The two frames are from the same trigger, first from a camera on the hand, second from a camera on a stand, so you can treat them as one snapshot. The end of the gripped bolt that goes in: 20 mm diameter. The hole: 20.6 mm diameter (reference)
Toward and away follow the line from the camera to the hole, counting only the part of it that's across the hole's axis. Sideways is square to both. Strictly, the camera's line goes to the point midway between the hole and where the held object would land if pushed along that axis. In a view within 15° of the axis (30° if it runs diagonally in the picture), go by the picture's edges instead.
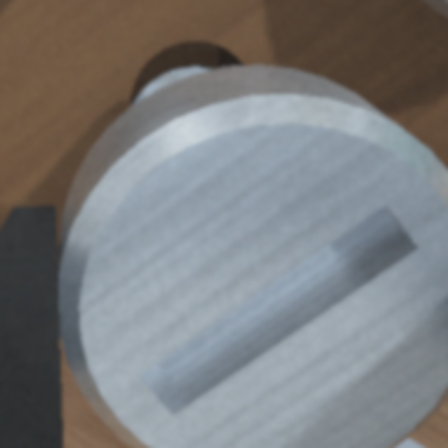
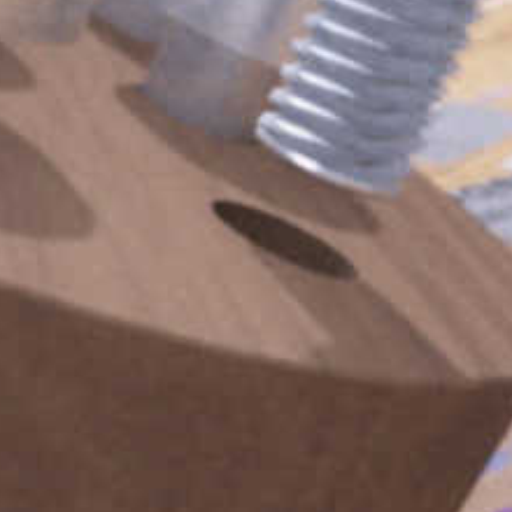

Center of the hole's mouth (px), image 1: (192, 102)
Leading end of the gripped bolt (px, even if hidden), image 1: (190, 128)
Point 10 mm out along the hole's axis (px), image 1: (203, 120)
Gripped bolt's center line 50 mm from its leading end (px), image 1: (253, 265)
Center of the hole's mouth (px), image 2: (284, 239)
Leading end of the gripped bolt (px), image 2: (326, 166)
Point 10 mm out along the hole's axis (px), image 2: (321, 167)
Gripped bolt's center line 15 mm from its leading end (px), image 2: (379, 50)
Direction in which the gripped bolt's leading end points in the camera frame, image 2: [-0.35, 0.84, 0.42]
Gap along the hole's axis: 10.8 mm
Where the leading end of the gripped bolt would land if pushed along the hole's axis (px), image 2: (285, 244)
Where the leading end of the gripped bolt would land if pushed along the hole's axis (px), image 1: (179, 108)

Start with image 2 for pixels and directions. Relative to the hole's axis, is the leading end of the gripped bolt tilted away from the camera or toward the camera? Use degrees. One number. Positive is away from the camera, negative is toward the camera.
1.5

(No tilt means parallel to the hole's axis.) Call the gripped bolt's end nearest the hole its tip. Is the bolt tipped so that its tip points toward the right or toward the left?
Its tip points toward the right.

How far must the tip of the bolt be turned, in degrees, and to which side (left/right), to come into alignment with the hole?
2.6 degrees, left

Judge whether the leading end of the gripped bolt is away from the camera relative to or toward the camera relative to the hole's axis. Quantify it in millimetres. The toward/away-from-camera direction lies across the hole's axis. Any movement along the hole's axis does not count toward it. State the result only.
Toward, 2.4 mm

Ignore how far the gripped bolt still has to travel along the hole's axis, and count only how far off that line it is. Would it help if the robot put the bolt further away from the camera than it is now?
Yes
